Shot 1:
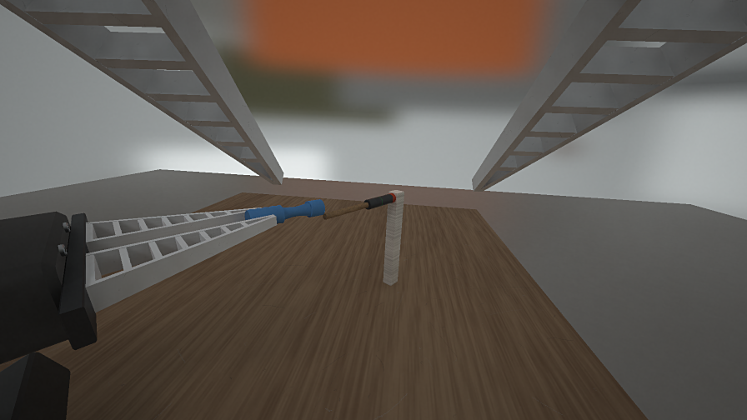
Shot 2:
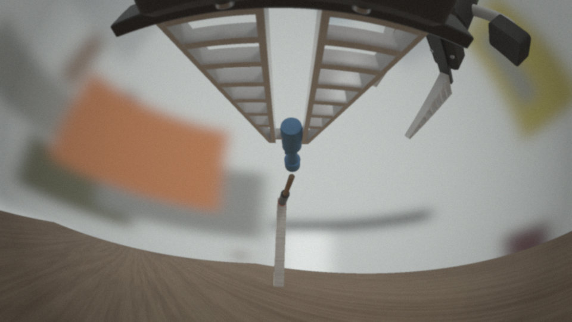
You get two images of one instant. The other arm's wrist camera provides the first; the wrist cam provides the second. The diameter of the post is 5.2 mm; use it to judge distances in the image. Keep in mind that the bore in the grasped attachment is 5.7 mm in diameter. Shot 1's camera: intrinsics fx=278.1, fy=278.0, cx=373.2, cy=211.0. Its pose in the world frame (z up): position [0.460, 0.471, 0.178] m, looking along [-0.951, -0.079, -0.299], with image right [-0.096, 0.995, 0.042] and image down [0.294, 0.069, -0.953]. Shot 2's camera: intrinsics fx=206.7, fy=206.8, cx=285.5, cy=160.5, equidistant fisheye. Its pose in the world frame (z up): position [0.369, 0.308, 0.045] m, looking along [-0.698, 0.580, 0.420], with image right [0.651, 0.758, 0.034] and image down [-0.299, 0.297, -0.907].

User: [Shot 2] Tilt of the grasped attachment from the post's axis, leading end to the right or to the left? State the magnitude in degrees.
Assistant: 8.1° right
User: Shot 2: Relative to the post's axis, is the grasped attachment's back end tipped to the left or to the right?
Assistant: left
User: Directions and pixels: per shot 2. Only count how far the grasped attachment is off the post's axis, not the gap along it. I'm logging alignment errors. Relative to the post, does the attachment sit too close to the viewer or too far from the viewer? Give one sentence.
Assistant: It sits too far from the viewer.
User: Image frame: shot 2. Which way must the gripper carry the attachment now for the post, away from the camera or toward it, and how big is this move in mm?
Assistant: Toward the camera, 8.4 mm.
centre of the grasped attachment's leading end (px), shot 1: [321, 207]
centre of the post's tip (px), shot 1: [324, 216]
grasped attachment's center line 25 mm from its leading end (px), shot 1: [291, 212]
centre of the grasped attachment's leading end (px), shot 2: [292, 165]
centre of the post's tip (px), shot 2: [291, 176]
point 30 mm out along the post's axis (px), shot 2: [297, 161]
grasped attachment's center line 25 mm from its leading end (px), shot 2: [292, 150]
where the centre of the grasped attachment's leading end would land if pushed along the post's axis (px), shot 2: [292, 166]
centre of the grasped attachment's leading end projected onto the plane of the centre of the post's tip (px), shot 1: [323, 206]
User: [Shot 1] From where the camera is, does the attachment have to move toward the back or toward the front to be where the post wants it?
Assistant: back
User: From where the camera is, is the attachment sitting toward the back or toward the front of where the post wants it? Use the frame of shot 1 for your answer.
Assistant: front
